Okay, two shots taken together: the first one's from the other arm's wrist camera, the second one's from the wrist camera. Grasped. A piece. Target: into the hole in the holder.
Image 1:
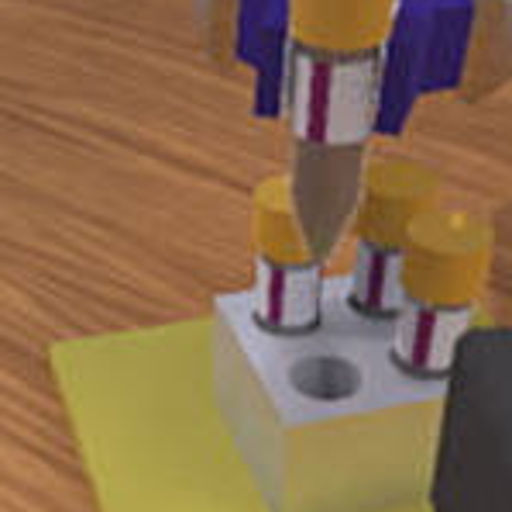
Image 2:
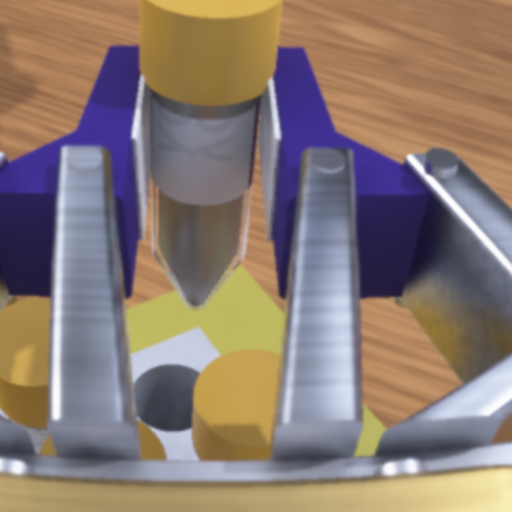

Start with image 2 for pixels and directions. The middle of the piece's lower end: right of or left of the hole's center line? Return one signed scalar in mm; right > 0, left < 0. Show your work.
Leading end at (196, 302), hole at (172, 396)
Gap along the axis ≈ 35.0 mm
Pushed straight in, it lands at (191, 396)
Its miss has a component of 19.4 px right
Scale that way ≈ 4.17 px/mm
Offset = 19.4 / 4.17 = 4.7 mm
Answer: +4.7

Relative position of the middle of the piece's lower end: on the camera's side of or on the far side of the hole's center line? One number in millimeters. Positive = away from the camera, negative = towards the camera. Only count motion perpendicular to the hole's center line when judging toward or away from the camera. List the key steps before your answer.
Image 2: leading end at (196, 302), hole at (172, 396)
Image 1: leading end at (318, 260), hole at (325, 377)
Let g be the gap along the axis, d the offset away from image 2's camera, and s the offset to the right in image 2
s ≈ 4.7 mm
In image 2 it looks 19.8 mm out along the axis: 0.56 g + 0.83 d - 0.02 s = 19.8
In image 1 it looks 28.3 mm out along the axis: 0.81 g - 0.59 d + 0.05 s = 28.3
Solving: g = 34.9 mm, d = 0.4 mm
Answer: +0.4

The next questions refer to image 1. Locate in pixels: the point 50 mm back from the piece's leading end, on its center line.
(337, 56)

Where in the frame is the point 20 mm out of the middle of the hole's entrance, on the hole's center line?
(332, 314)

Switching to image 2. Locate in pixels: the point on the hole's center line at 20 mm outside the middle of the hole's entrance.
(172, 346)

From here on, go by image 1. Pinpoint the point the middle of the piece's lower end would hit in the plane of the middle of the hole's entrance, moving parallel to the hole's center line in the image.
(308, 375)
